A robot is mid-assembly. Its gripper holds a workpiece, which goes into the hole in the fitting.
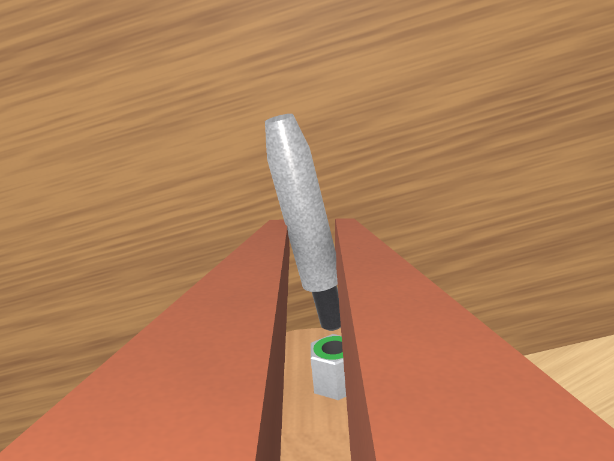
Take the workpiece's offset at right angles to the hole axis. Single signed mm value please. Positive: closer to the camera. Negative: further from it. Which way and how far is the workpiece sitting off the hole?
5.7
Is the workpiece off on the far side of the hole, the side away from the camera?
No
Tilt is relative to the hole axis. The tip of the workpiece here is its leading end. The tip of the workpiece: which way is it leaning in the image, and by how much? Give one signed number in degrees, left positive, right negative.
-9°
